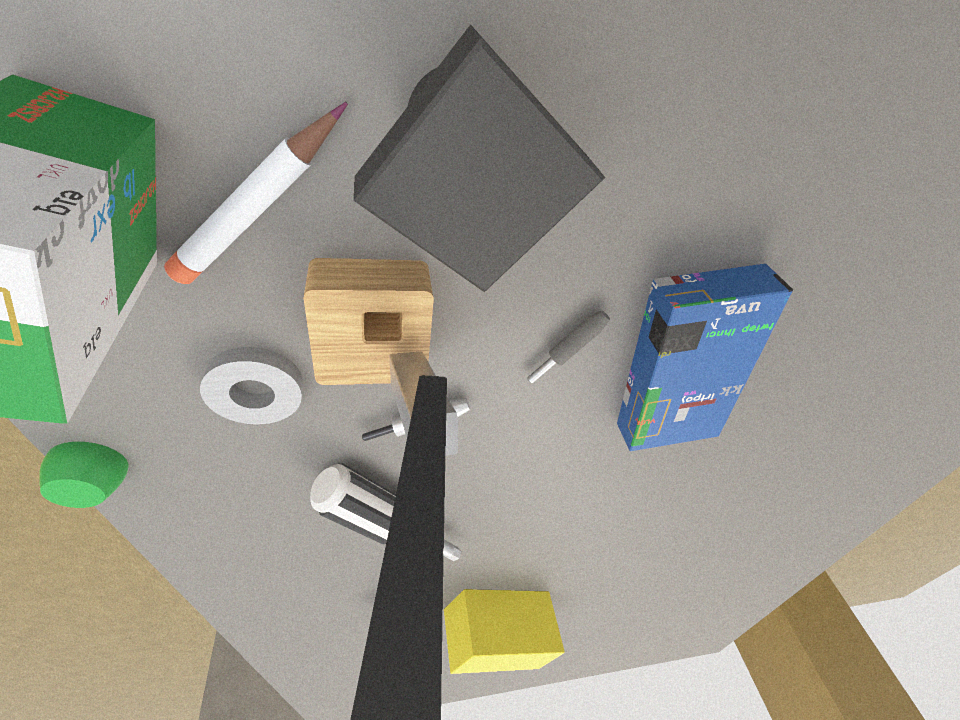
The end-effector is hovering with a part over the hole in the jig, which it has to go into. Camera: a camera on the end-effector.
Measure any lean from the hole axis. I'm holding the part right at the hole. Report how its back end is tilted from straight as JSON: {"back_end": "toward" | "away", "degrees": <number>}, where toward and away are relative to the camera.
{"back_end": "toward", "degrees": 25.4}

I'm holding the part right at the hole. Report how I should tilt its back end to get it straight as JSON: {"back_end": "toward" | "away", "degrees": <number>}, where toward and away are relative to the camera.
{"back_end": "away", "degrees": 25.4}

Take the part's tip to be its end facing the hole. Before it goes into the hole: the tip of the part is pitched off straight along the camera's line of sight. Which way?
Away from the lens

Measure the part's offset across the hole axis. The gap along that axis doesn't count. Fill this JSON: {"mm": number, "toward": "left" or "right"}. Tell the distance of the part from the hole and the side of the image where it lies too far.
{"mm": 8.1, "toward": "right"}

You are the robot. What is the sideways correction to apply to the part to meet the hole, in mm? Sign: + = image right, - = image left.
-8.1 mm

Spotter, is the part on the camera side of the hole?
No

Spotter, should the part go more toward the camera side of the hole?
Yes

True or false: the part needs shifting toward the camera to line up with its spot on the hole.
True

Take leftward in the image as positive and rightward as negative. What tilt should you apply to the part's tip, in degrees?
-5.3°
